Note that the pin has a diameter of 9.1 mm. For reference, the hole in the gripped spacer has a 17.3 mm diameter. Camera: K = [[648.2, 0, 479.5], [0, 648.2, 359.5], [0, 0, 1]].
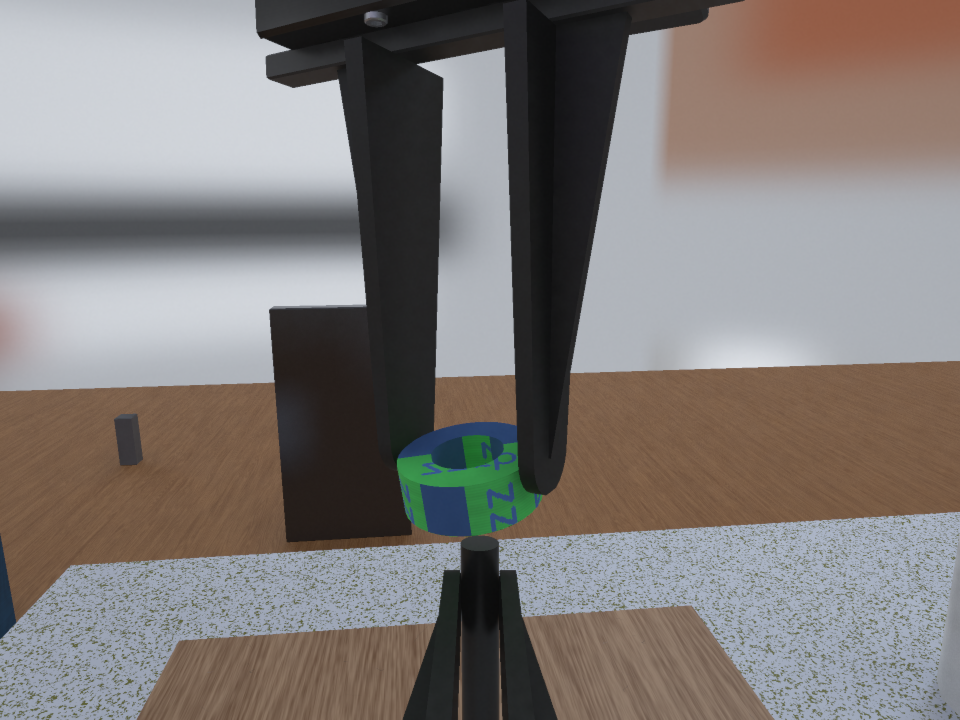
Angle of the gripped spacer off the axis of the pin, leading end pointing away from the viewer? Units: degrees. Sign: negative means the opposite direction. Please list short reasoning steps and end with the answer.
If it were straight, the gripped spacer would be seen about 71° from end-on
It's seen about 60° from end-on
Its rear end leans 71 - 60 = 11° toward the viewer, so its leading end points away from the viewer
Answer: 11

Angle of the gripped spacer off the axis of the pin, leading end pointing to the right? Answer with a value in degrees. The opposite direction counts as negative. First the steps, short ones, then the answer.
Leading end at (474, 497)
10 mm back along its center line: (468, 460)
If it were straight, that would be at (473, 456)
The difference has a component of 5.2 px to the left
At about 4.24 px/mm, that's 5.2 / 4.24 = 1.2 mm
Its rear end leans asin(1.2 / 10) = 7° that way, so its leading end points to the right
Answer: 7

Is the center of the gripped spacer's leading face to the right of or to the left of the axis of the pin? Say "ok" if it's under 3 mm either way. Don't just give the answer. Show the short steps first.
Leading end at (474, 497), pin at (479, 543)
Gap along the axis ≈ 10.0 mm
Pushed straight on, it lands at (474, 537)
Its miss has a component of 5.3 px to the left
Scale that way ≈ 4.19 px/mm
Offset = 5.3 / 4.19 = 1.3 mm
Answer: ok

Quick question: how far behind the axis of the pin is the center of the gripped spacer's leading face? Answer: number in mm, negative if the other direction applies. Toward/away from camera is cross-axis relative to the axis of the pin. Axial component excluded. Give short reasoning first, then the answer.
Leading end at (474, 497), pin at (479, 543)
Gap along the axis ≈ 10.0 mm
Pushed straight on, it lands at (474, 537)
Its miss has a component of 5.3 px away from the viewer
Scale that way ≈ 1.68 px/mm
Offset = 5.3 / 1.68 = 3.2 mm
Answer: 3.2
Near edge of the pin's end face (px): (479, 551)
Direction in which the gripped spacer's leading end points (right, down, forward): [0.13, 0.94, 0.30]
